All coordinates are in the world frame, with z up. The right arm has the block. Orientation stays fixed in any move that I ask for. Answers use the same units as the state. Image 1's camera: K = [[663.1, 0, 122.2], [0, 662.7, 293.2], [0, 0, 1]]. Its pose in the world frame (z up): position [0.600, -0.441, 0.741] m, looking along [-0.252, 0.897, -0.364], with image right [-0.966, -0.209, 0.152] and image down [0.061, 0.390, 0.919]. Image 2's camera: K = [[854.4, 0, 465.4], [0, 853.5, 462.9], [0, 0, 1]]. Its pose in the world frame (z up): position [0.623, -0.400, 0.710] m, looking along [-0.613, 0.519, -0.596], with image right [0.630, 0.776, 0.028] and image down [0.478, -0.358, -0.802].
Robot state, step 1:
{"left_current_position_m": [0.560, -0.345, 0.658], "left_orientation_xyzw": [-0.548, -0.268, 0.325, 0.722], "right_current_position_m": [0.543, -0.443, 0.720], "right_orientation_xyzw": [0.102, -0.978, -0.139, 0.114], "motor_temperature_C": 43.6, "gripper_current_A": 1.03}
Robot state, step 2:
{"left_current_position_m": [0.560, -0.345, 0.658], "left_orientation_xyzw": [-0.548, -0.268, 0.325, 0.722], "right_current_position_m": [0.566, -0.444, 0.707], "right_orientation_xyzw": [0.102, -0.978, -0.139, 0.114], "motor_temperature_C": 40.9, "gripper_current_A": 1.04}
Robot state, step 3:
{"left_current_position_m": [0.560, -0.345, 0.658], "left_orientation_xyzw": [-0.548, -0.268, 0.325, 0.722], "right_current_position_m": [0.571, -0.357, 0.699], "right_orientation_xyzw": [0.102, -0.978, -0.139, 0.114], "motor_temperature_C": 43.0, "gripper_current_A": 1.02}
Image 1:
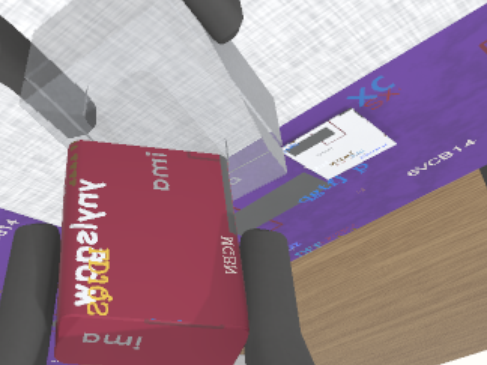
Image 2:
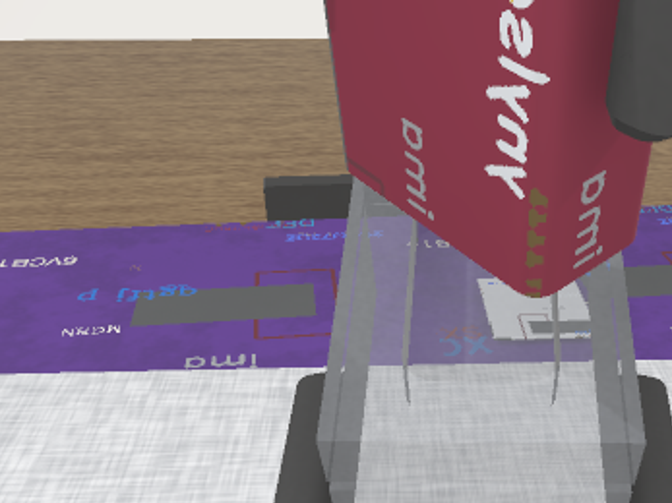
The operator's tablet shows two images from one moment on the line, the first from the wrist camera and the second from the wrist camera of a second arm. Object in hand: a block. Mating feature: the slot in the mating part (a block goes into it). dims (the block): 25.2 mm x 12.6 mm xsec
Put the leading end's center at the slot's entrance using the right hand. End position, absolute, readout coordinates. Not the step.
[0.565, -0.352, 0.689]
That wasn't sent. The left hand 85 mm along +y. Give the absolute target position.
[0.560, -0.260, 0.658]
